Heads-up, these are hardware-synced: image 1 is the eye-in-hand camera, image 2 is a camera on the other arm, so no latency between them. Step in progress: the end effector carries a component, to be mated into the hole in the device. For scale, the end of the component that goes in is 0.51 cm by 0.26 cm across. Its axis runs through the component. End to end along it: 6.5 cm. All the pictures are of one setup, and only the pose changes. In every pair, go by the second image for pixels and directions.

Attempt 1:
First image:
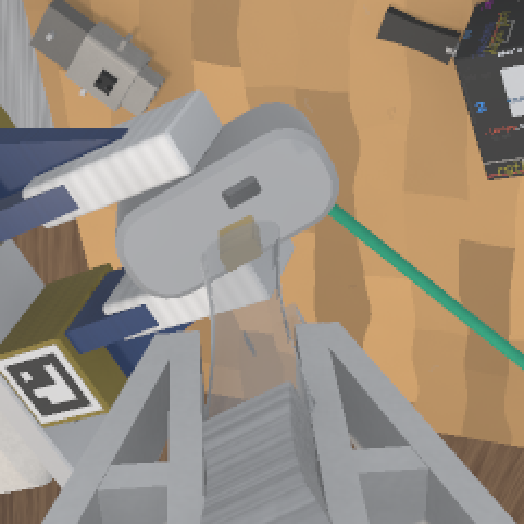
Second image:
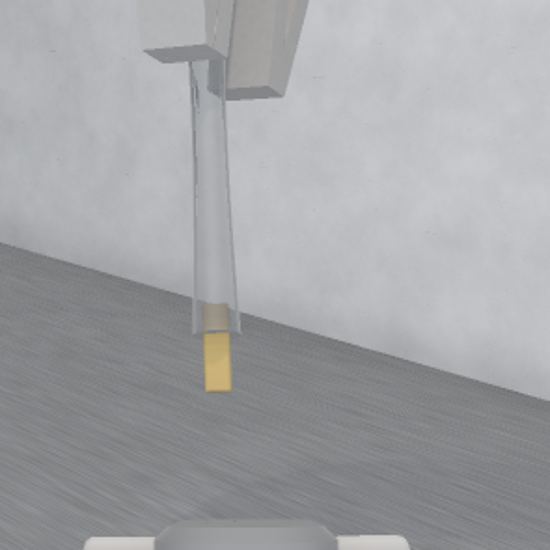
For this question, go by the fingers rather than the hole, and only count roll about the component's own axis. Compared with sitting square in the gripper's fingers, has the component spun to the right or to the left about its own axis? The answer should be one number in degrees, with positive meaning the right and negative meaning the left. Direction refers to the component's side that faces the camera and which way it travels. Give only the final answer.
25
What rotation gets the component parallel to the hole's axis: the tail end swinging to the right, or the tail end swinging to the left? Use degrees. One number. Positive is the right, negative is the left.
2
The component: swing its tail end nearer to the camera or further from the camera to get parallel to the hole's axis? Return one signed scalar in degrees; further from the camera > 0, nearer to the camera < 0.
2
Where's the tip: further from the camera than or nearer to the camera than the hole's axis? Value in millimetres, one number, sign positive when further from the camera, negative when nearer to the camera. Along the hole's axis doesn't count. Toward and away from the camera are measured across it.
-1.8
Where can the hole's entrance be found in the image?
(220, 521)
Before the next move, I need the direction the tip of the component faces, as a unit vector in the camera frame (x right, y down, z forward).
[0.04, 0.98, -0.19]

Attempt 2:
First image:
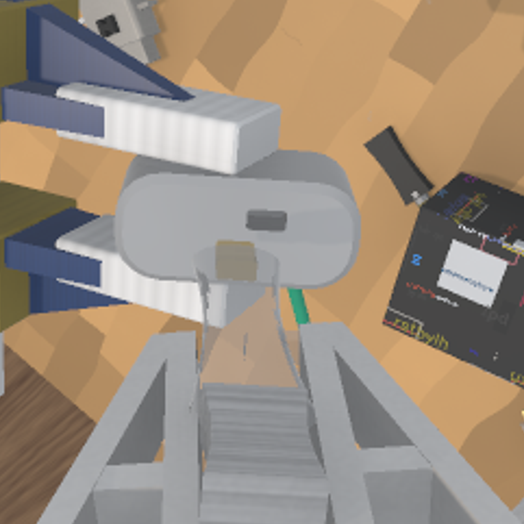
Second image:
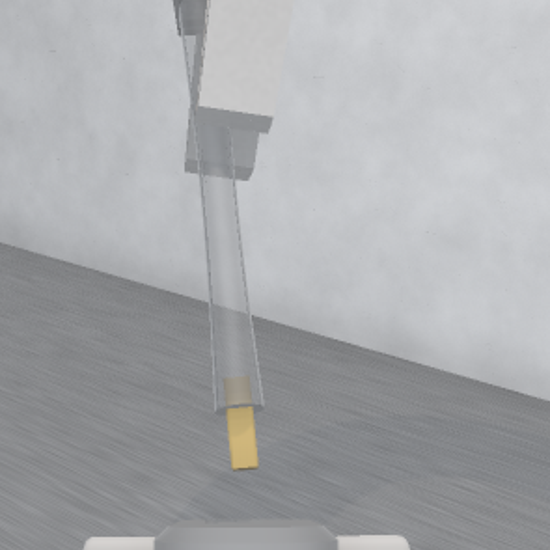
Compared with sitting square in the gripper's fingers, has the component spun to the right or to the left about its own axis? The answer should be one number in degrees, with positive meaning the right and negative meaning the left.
-8
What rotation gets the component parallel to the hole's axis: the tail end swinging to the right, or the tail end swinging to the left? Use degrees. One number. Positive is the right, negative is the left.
5
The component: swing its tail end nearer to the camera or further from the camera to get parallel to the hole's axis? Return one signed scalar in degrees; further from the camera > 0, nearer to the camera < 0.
-2
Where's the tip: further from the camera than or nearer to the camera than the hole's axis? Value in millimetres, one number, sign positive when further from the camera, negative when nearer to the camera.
-4.3
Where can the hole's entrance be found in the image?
(220, 521)
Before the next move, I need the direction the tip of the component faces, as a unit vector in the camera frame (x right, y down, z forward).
[0.09, 0.96, -0.26]
